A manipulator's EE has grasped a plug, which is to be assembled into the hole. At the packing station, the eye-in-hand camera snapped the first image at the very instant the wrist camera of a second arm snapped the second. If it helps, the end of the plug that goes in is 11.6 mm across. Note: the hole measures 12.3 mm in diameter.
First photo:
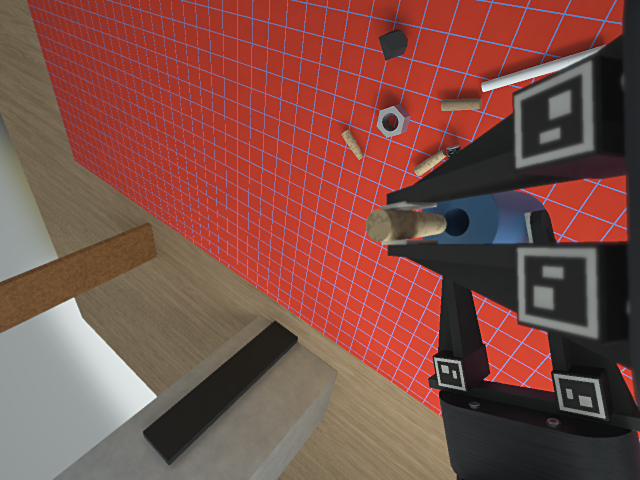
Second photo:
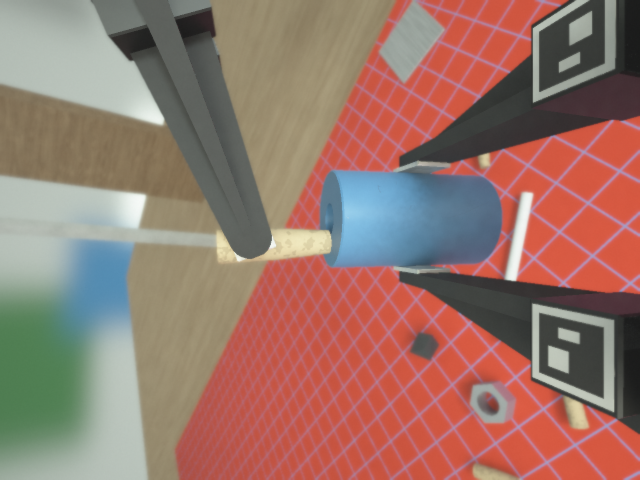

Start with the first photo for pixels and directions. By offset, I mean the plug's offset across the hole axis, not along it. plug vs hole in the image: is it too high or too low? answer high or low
low
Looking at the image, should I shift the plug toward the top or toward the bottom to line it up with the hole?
Shift it toward the top of the image.
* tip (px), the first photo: [437, 224]
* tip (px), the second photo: [328, 241]
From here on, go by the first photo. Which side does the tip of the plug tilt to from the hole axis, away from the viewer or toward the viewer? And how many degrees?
1.5° toward
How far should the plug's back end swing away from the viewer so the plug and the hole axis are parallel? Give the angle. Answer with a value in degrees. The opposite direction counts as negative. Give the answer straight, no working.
-1.5
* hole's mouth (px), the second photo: [329, 219]
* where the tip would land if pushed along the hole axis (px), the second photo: [329, 241]
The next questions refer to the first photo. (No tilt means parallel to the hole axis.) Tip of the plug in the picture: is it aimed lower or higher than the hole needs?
higher
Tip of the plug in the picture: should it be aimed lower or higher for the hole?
lower
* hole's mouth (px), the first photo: [455, 222]
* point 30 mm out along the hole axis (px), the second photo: [247, 219]
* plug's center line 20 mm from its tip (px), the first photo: [410, 224]
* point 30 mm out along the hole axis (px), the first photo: [415, 220]
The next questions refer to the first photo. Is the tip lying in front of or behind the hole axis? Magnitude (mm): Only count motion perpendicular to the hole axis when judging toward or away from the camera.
8.3 mm behind
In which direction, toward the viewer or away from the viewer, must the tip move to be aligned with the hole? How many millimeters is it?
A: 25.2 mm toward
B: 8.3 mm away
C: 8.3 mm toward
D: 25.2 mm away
C
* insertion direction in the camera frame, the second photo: [0.98, -0.01, 0.21]
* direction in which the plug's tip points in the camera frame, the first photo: [0.77, -0.04, 0.63]
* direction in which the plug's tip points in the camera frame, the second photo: [0.97, -0.04, 0.25]
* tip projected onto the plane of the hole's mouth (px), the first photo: [437, 224]
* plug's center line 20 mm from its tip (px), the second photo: [275, 244]
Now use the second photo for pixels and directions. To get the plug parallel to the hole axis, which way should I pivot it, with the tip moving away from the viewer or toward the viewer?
toward
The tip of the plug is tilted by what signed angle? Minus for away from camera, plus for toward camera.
-1.9°
